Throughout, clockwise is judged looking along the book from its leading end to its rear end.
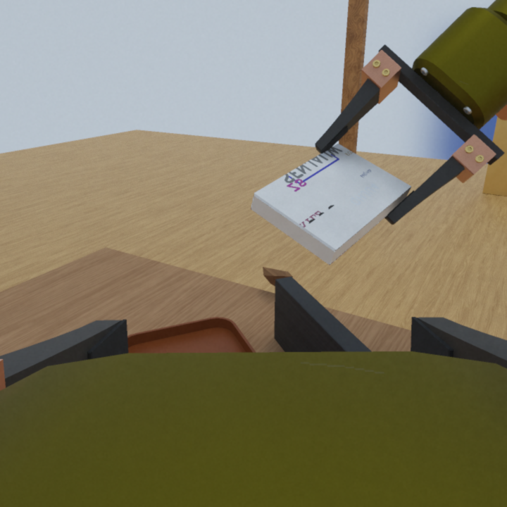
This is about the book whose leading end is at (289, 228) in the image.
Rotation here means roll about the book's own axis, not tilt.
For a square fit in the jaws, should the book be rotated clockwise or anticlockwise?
clockwise
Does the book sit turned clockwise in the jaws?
no
